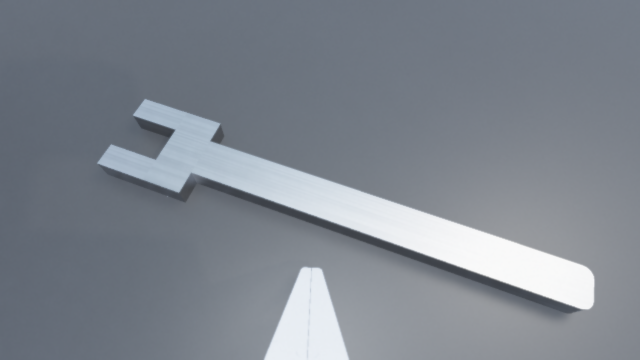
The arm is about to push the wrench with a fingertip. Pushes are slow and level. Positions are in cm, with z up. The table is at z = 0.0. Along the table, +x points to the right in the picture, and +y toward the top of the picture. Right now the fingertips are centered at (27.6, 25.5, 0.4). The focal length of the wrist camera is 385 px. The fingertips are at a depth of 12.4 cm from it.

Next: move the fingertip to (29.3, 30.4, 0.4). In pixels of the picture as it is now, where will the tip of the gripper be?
(357, 147)

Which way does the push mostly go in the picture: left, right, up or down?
up

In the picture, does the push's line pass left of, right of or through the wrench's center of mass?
Right of it

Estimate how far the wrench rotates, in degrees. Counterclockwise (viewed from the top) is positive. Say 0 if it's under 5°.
24
